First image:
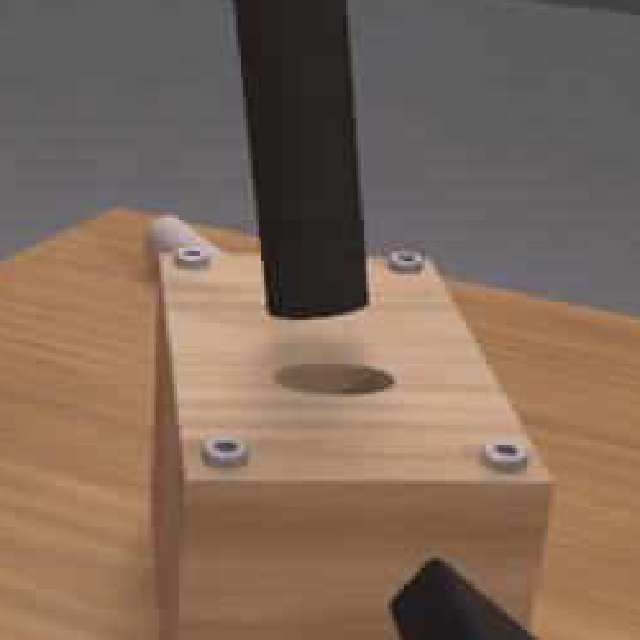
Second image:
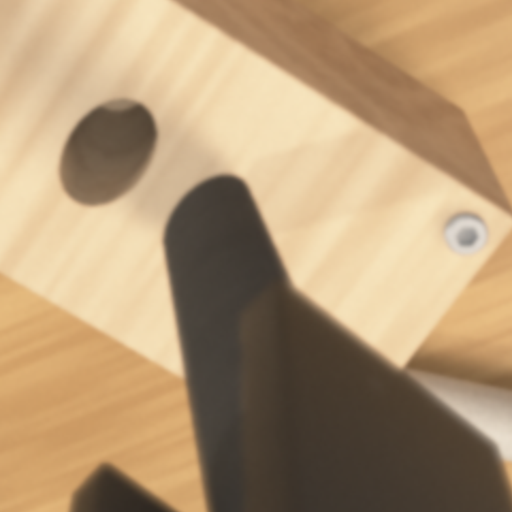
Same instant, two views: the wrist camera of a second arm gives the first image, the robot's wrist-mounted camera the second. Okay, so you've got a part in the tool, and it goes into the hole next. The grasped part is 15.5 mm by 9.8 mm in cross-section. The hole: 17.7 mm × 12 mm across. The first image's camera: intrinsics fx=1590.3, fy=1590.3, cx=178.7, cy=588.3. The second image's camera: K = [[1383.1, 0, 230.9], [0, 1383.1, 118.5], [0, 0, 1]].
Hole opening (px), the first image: [334, 378]
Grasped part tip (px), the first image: [317, 306]
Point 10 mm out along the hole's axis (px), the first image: [340, 313]
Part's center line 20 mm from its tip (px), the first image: [306, 178]
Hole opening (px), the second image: [107, 153]
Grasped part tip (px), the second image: [207, 221]
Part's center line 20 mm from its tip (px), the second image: [219, 263]
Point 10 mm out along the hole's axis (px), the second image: [101, 179]
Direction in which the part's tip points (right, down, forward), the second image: [-0.10, -0.19, 0.98]
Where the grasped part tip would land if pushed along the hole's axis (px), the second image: [207, 207]
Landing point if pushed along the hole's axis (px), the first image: [315, 337]
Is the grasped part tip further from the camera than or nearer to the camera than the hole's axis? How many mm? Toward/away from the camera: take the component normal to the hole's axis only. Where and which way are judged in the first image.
16 mm further
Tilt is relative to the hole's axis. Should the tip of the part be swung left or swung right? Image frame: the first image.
It should be swung left.
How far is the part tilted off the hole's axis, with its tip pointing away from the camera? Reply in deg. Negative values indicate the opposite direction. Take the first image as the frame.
1
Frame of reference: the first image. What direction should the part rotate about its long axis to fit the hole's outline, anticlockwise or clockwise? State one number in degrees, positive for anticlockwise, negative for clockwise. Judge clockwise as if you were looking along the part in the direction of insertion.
7
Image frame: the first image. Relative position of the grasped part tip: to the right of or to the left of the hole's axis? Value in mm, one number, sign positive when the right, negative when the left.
-3
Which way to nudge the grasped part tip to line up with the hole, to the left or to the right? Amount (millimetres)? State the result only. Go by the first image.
3 mm right
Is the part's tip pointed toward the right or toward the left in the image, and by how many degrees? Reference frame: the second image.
Toward the left, 4°
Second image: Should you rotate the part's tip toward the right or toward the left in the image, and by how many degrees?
Toward the right, 4°
